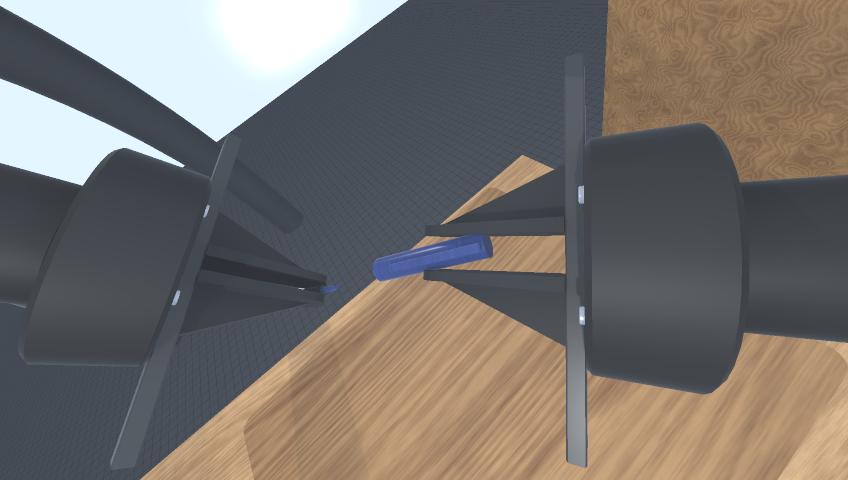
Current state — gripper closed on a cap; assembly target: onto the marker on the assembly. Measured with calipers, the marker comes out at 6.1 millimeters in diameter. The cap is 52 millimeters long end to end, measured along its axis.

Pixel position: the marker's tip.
[337, 287]
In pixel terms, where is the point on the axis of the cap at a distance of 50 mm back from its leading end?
[482, 245]
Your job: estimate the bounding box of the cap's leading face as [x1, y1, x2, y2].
[372, 258, 387, 281]
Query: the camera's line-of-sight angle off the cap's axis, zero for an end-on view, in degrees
53 degrees
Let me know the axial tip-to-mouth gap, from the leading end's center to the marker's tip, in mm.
27.5 mm
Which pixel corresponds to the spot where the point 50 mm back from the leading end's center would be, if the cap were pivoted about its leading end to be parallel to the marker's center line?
[482, 245]
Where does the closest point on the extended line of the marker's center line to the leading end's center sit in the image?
[381, 277]
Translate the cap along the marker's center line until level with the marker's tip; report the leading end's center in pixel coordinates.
[336, 280]
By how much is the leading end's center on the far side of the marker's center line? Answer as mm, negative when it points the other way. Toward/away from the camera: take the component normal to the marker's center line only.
0.4
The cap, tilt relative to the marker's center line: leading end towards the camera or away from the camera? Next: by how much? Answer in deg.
0 degrees
